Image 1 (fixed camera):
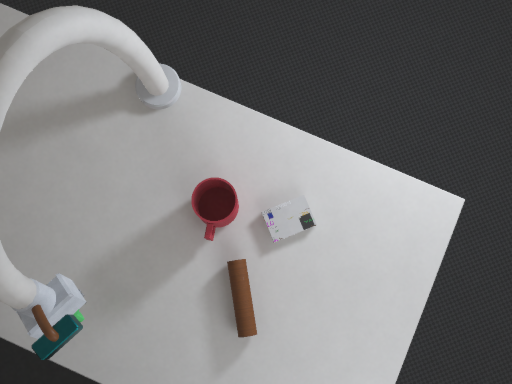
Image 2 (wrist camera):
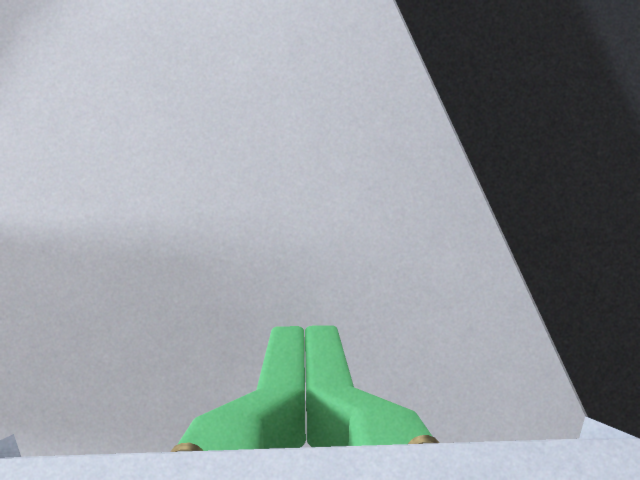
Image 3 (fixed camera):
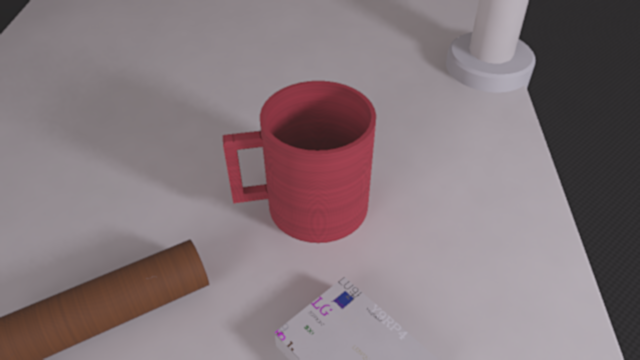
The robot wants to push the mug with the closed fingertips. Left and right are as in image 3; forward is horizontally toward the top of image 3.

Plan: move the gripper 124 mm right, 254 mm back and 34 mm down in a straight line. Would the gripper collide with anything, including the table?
No.
